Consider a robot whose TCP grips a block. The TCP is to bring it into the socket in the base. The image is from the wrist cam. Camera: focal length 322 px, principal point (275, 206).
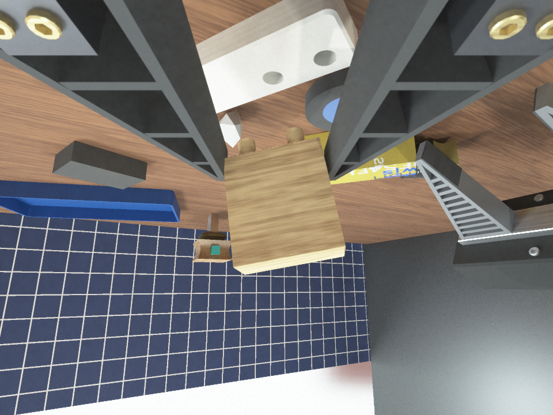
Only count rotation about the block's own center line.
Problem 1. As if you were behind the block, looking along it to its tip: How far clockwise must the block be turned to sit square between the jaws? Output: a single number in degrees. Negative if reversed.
10
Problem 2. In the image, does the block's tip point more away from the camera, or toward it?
Away
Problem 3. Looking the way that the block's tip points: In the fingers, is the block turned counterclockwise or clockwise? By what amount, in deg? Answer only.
10° counterclockwise
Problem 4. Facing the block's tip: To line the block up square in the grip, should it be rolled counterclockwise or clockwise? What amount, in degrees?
10° counterclockwise
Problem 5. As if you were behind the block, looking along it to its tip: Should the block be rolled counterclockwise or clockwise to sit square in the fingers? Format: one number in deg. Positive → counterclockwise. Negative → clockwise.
-10
